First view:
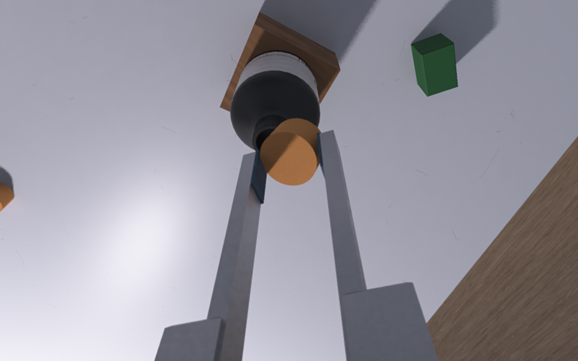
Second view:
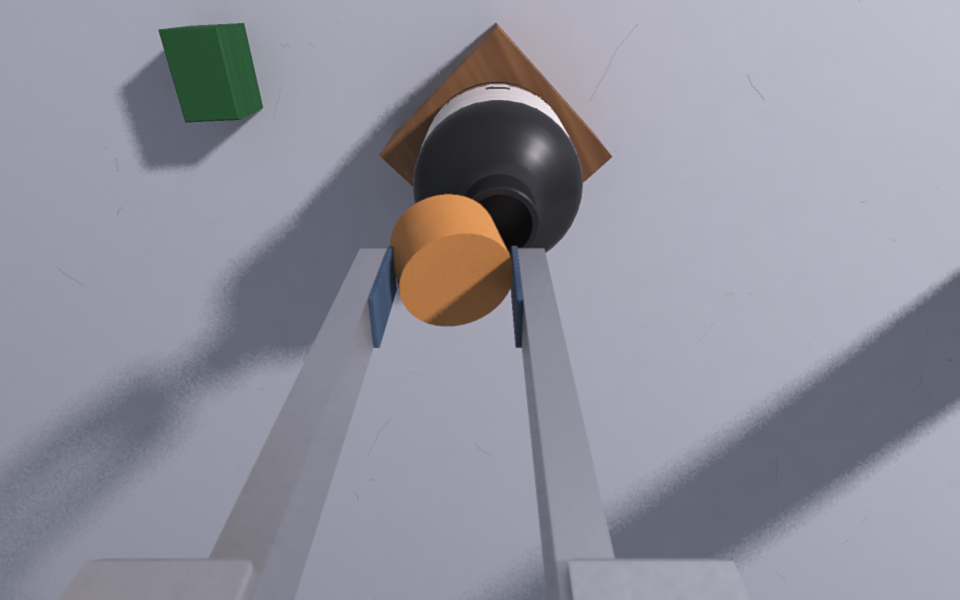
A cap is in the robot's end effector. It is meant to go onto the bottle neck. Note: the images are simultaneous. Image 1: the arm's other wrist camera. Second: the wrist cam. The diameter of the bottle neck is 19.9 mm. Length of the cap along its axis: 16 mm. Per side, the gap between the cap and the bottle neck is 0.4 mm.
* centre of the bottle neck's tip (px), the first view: (272, 143)
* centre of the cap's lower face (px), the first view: (299, 144)
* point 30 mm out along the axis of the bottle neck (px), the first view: (268, 181)
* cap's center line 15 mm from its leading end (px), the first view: (288, 158)
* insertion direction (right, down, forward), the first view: [0.01, -0.60, 0.80]
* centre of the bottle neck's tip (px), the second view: (500, 225)
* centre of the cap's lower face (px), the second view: (443, 241)
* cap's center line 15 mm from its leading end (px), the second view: (456, 279)
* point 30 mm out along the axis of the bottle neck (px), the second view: (503, 281)
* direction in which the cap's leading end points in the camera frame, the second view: [-0.25, -0.62, 0.75]
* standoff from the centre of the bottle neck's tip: 8.3 mm
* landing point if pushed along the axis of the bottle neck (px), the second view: (445, 227)
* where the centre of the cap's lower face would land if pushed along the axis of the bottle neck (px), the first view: (298, 134)
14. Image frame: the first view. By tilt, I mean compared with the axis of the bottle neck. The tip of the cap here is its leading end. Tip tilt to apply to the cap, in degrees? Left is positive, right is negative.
+18°
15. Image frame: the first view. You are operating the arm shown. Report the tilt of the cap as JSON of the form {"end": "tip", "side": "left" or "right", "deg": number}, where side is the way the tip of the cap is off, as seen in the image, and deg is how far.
{"end": "tip", "side": "right", "deg": 18}
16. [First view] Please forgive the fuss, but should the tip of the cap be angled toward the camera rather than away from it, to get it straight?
Yes
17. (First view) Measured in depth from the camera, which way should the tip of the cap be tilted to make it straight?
Toward the camera
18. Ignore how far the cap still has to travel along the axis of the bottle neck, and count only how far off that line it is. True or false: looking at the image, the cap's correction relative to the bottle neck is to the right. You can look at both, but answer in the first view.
False
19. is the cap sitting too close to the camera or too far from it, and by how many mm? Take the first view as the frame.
too close to the camera, 5.4 mm
